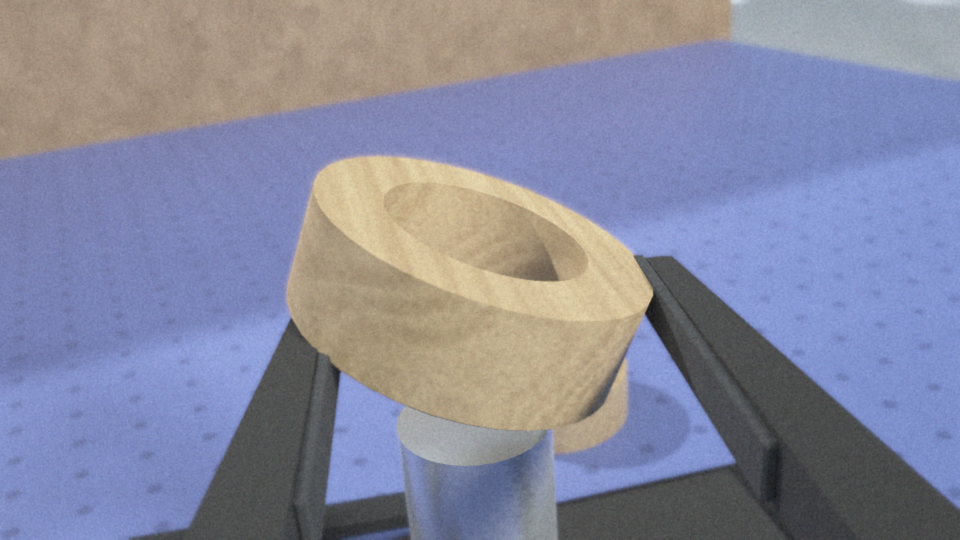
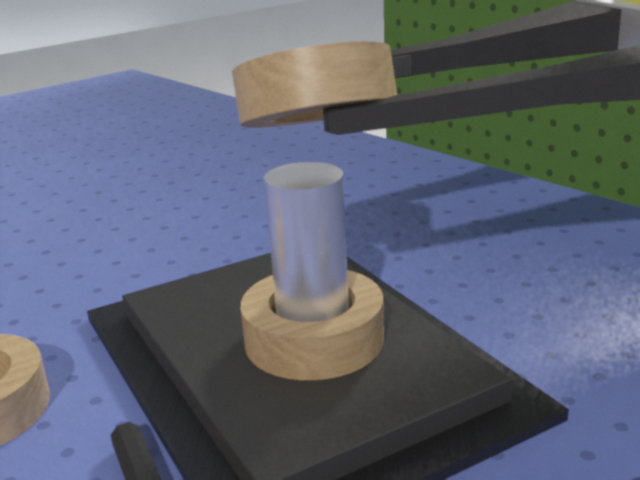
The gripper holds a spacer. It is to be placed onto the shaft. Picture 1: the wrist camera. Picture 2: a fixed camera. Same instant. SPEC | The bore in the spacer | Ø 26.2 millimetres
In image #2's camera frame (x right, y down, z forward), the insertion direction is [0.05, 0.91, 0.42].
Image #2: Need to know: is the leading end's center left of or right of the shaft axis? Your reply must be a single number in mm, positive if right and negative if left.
5.3
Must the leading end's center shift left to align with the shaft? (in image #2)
yes
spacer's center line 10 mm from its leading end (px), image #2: (313, 77)
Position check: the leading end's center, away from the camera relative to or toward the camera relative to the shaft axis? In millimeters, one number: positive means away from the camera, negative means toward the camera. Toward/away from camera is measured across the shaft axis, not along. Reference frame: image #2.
-0.2
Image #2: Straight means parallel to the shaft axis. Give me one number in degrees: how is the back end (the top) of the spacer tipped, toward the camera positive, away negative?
-21°
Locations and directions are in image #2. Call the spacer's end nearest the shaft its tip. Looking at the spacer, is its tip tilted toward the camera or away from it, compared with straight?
toward
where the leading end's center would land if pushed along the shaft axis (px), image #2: (322, 174)
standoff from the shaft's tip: 17.1 mm
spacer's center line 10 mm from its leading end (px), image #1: (476, 259)
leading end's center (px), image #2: (319, 114)
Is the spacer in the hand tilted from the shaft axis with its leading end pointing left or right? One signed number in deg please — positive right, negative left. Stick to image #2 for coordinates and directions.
5
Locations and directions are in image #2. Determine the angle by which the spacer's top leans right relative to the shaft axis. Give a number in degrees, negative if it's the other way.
-5
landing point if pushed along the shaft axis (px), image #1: (463, 439)
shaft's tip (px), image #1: (474, 418)
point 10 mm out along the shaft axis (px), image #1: (468, 356)
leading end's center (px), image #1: (452, 328)
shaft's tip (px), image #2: (303, 175)
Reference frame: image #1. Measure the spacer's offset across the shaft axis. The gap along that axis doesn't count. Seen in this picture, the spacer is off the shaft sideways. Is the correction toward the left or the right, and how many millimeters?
Toward the right, 1.8 mm
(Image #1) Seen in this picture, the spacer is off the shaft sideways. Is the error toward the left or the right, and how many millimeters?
Toward the left, 1.8 mm
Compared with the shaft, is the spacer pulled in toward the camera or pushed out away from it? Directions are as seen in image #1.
Pulled in
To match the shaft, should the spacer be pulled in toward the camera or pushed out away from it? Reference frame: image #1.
Pushed out
